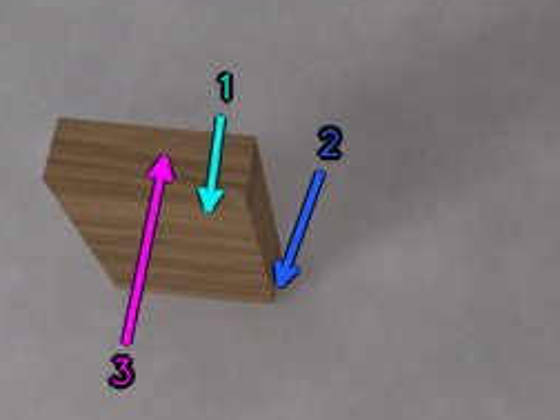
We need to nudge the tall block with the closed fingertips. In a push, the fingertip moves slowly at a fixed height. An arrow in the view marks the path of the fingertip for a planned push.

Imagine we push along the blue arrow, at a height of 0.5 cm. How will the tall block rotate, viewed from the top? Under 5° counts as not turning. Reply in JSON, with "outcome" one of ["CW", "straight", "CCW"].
{"outcome": "CW"}

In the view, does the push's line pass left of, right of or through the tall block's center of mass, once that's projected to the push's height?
Right of it

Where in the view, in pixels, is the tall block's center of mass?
[178, 221]

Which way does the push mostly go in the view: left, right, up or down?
down
